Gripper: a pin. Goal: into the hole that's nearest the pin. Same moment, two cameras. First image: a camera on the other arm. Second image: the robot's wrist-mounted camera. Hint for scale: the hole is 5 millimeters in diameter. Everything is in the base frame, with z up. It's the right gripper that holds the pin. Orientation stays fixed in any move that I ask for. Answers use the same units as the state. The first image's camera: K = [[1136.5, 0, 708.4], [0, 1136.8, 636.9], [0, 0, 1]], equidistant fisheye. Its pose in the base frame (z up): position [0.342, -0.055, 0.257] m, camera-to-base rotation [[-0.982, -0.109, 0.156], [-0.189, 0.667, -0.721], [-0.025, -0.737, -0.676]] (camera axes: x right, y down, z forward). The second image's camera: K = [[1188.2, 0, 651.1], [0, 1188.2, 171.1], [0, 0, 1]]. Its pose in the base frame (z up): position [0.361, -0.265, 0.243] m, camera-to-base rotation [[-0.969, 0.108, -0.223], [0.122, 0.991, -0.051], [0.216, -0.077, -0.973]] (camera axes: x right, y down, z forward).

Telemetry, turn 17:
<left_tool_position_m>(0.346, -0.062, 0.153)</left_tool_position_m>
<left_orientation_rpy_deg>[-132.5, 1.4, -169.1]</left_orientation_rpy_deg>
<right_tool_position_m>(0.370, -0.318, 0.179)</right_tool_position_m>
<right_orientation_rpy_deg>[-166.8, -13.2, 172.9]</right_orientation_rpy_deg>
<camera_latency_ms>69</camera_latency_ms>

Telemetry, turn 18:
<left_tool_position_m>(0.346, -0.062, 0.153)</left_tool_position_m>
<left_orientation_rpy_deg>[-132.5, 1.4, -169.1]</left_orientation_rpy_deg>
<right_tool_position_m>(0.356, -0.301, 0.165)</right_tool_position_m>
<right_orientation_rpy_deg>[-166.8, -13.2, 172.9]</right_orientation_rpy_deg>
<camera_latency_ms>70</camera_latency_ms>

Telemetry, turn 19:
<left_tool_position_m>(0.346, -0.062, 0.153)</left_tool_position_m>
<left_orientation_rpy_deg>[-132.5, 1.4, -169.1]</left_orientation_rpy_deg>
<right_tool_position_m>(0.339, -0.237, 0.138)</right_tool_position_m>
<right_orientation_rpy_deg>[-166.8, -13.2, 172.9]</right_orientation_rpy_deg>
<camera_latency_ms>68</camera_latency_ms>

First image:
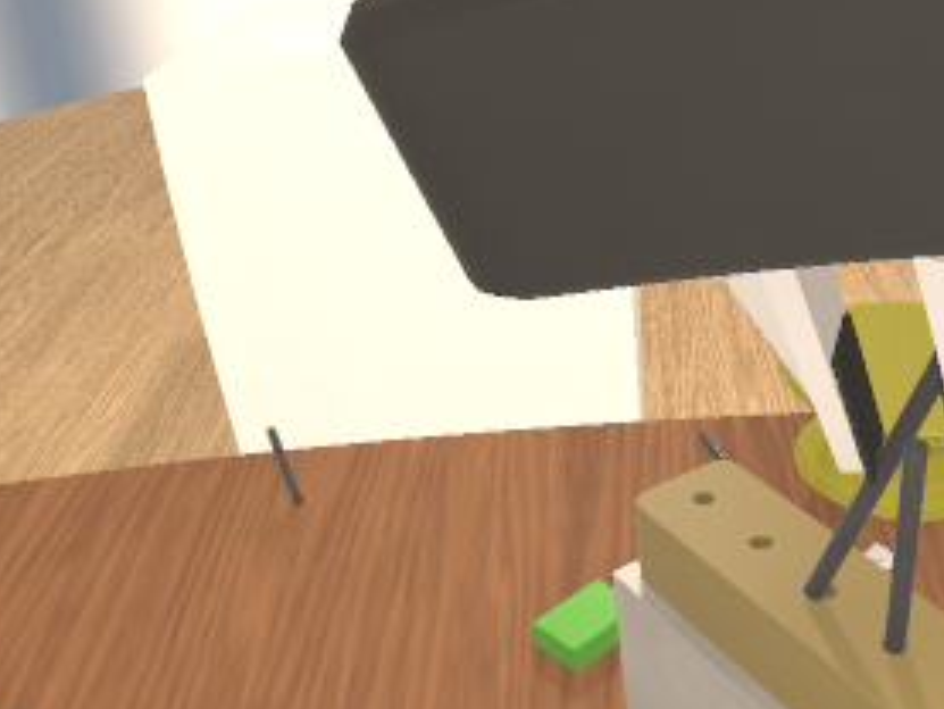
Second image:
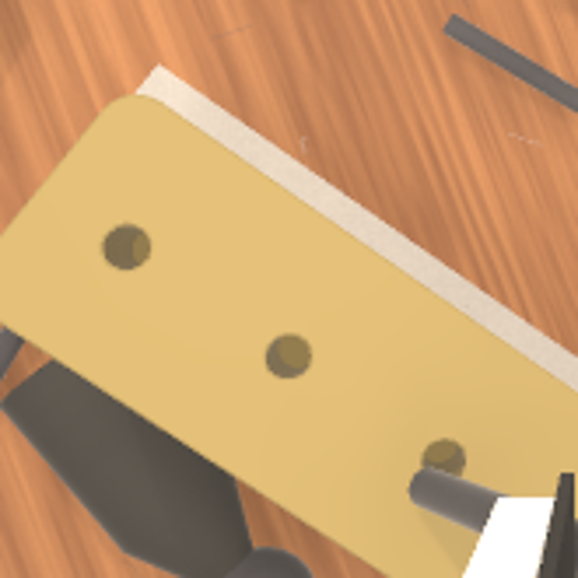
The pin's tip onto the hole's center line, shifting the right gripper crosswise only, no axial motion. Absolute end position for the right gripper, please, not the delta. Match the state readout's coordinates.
(0.337, -0.239, 0.138)
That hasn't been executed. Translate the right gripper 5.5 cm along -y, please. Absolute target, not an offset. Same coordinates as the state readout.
(0.339, -0.292, 0.138)
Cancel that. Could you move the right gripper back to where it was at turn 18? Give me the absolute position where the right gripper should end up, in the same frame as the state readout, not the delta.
(0.356, -0.301, 0.165)
